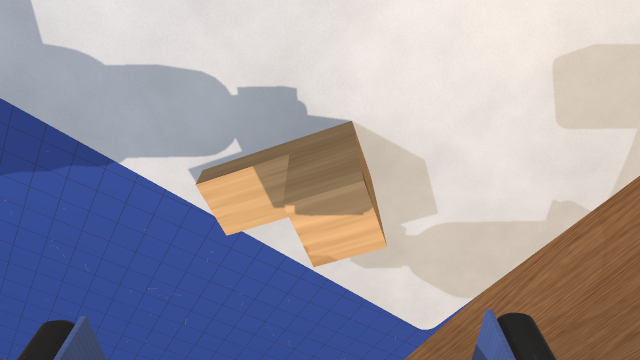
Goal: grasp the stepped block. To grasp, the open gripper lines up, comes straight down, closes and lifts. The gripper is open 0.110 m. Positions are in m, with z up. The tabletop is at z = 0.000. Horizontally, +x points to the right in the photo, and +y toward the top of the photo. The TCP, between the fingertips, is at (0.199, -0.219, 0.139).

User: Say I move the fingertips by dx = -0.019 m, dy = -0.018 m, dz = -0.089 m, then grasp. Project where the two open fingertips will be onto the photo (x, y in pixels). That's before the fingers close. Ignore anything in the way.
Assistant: (154, 213) and (371, 210)

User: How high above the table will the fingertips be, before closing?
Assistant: 0.049 m

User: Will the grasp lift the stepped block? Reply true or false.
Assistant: false
